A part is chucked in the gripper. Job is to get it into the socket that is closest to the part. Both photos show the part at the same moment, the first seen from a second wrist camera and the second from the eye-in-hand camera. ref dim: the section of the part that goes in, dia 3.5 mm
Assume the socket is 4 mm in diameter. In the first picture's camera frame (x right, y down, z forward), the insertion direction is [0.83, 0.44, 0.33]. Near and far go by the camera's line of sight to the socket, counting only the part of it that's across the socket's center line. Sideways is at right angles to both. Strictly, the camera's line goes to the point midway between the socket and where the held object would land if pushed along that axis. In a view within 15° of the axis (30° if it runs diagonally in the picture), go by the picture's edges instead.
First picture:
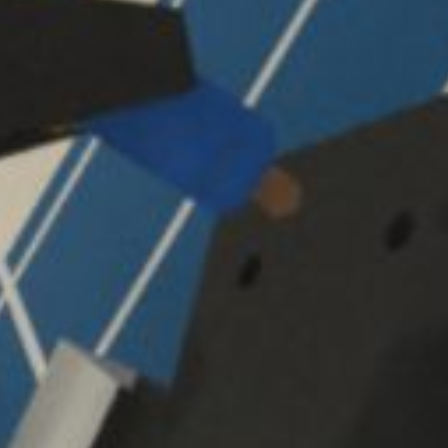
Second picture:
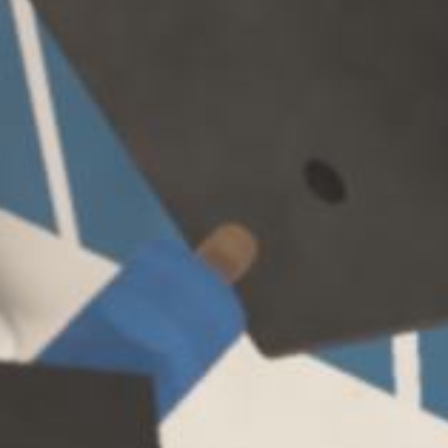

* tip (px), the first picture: (291, 202)
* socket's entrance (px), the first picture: (399, 231)
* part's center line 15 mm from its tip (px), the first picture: (163, 115)
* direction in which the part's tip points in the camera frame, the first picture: [0.78, 0.54, 0.32]
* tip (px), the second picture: (241, 238)
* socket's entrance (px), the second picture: (324, 182)
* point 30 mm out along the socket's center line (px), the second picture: (60, 413)
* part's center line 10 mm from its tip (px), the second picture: (157, 327)
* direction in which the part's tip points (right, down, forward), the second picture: [0.64, -0.66, 0.40]
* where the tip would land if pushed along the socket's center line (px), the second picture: (330, 161)
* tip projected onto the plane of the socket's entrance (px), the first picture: (382, 248)

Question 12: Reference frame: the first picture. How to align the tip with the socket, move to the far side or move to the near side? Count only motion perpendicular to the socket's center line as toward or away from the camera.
near side

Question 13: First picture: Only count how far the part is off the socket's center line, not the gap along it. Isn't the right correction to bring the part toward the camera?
Yes

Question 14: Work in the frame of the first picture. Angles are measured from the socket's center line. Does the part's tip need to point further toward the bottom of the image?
No

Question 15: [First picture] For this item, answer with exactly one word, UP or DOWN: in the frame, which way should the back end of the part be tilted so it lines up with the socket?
DOWN

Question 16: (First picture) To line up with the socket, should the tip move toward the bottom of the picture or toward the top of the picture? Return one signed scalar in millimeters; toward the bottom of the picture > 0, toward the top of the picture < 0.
-2

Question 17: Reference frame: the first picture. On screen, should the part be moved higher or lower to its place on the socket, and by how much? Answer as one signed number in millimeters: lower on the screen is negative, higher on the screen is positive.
+2 mm
